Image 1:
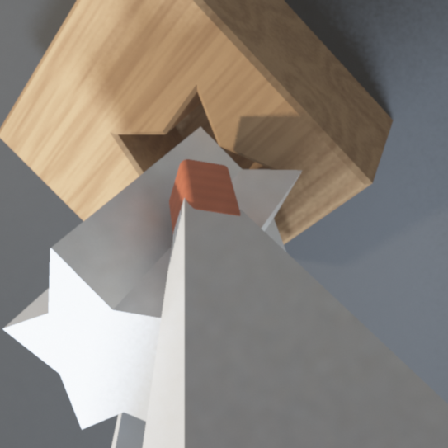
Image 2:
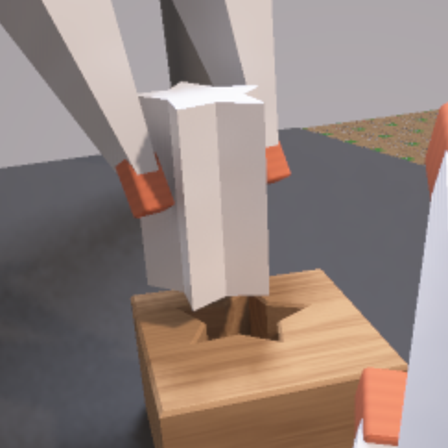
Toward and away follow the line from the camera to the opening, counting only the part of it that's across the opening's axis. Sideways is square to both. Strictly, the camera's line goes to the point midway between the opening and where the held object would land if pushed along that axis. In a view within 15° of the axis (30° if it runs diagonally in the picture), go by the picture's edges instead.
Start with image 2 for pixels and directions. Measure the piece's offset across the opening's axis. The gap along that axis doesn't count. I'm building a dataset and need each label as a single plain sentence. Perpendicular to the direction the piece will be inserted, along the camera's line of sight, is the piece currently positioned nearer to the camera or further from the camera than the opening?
It is positioned further from the camera.
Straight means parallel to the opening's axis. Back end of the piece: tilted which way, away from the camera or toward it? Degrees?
Toward the camera, 2°
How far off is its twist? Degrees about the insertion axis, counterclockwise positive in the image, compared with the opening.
+26
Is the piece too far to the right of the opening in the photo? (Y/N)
N
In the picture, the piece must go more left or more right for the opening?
More right
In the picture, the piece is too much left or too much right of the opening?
Too much left
